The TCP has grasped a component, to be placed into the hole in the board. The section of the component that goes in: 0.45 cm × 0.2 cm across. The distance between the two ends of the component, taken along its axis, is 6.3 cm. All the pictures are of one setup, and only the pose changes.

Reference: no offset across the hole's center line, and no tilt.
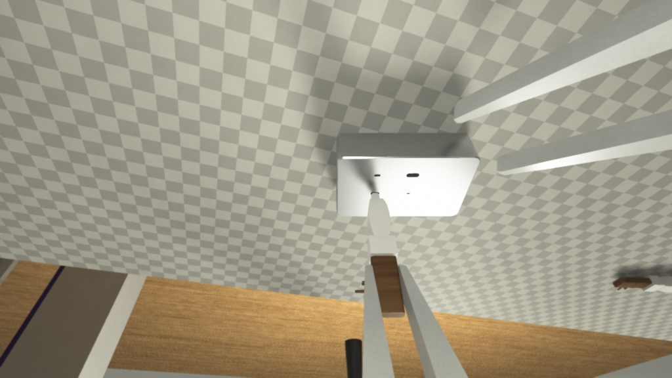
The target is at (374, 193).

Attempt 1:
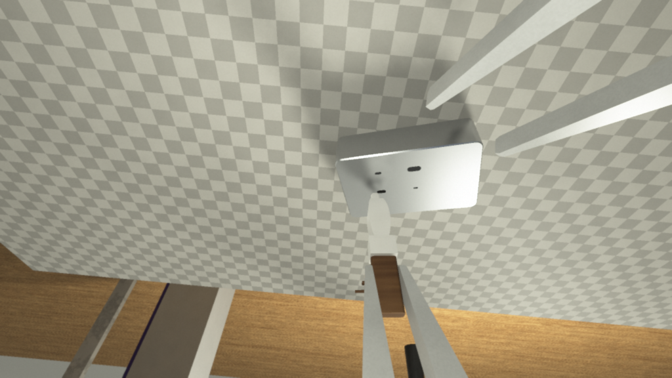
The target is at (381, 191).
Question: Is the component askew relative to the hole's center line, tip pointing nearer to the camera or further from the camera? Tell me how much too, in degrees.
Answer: Nearer, 2 degrees
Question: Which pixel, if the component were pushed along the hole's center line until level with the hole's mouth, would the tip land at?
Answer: (374, 192)

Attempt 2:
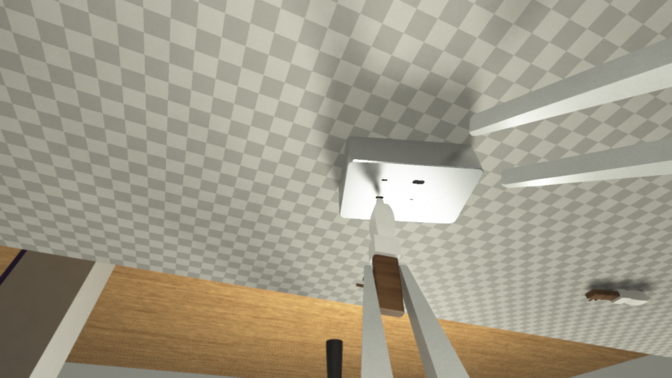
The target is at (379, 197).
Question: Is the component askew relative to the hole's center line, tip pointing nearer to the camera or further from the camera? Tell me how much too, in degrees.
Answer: Further, 6 degrees
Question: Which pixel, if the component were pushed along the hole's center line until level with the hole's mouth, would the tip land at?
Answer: (379, 197)

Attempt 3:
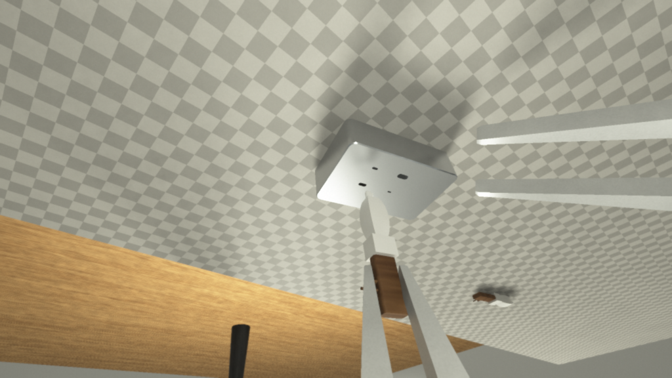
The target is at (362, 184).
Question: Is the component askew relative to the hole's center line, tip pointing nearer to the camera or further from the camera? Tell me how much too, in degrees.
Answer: 0 degrees
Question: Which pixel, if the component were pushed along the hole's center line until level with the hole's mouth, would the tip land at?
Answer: (366, 180)

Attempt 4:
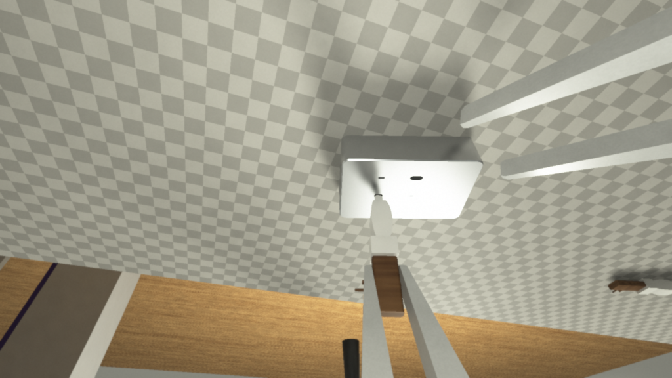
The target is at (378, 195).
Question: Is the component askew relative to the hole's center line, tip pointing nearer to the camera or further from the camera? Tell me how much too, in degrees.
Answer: Further, 3 degrees
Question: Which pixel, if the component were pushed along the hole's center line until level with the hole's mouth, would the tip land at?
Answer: (378, 195)

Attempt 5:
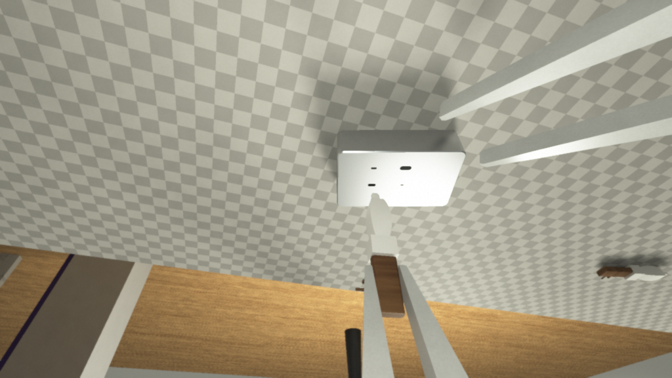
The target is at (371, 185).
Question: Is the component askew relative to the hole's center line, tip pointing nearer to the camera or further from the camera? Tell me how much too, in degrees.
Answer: 0 degrees
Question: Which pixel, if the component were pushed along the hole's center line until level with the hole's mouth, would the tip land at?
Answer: (372, 173)

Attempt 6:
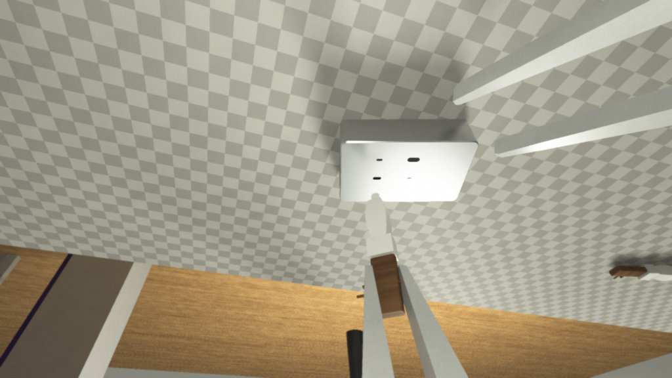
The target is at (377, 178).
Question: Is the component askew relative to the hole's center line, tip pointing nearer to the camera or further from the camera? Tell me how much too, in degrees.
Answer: 0 degrees
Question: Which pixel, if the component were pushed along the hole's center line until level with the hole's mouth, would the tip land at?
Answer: (373, 180)

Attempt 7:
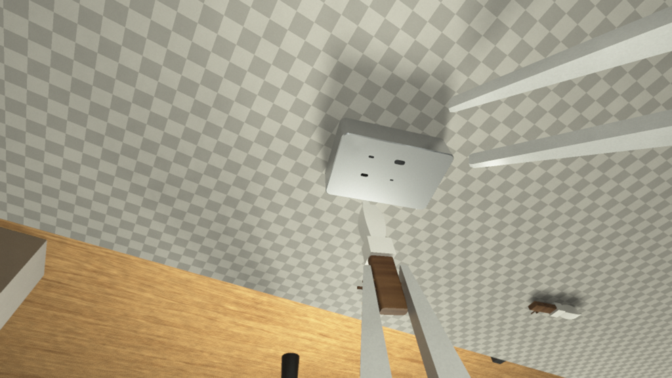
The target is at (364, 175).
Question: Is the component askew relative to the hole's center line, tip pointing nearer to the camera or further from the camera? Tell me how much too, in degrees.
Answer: Nearer, 1 degree
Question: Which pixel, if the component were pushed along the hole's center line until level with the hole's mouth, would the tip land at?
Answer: (360, 173)
